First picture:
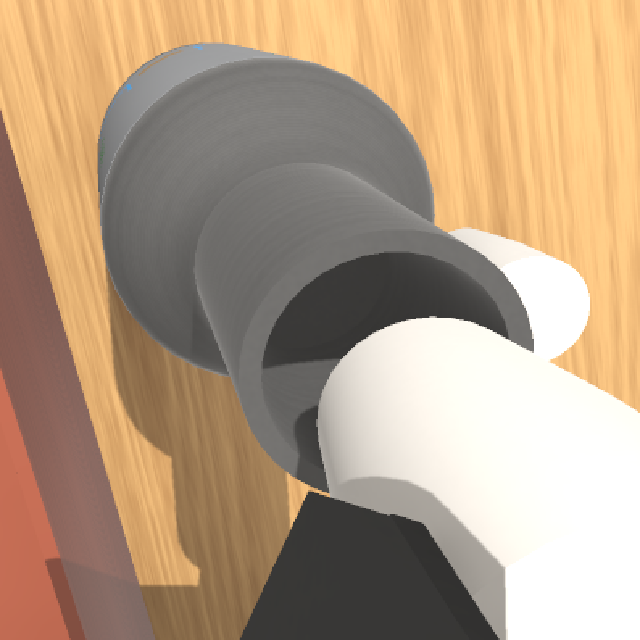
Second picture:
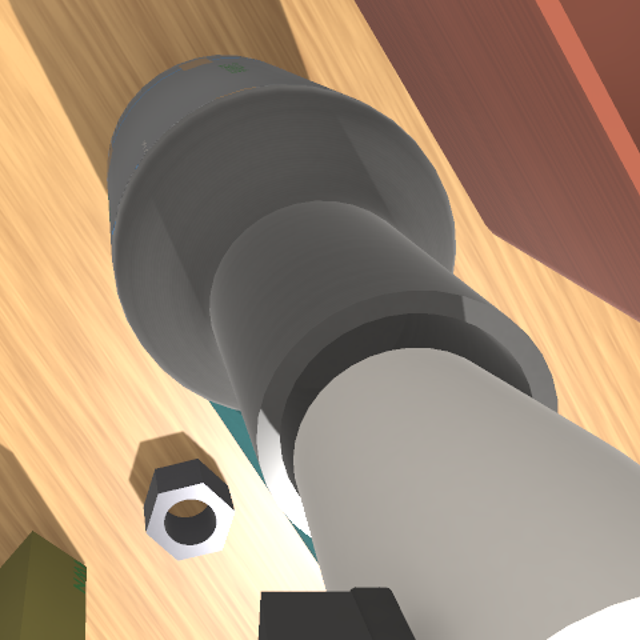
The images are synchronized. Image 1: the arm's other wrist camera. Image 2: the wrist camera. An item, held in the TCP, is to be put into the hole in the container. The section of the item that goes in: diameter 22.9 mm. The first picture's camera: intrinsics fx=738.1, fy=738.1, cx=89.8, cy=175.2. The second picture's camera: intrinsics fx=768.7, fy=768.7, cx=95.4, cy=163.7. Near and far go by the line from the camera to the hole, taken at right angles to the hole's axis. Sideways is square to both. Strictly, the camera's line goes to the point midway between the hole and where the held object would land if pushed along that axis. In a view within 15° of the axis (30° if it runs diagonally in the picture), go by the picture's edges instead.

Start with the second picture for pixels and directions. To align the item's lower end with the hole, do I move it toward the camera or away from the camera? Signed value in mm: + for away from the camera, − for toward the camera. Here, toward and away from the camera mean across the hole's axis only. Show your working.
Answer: The second picture: leading end at [404, 451], hole at [407, 431]
The first picture: leading end at [427, 419], hole at [385, 370]
Let g be the gap along the axis, d the offset away from the second picture's camera, and s the offset to the right in the second picture
s ≈ -1.2 mm
In the second picture it looks 1.2 mm out along the axis: 0.61 g + 0.79 d + 0.01 s = 1.2
In the first picture it looks 5.2 mm out along the axis: 0.56 g - 0.76 d - 0.34 s = 5.2
Solving: g = 5.2 mm, d = -2.5 mm
Answer: 2.5
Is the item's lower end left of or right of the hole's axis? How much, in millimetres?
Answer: left, 1.2 mm
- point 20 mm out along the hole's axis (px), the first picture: [502, 511]
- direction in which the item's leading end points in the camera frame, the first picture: [0.05, -0.20, 0.98]
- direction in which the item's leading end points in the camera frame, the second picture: [-0.05, -0.21, 0.98]
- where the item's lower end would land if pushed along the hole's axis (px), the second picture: [382, 418]
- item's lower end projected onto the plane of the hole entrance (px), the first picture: [403, 390]
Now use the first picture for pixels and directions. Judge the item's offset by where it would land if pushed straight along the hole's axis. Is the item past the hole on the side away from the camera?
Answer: Yes
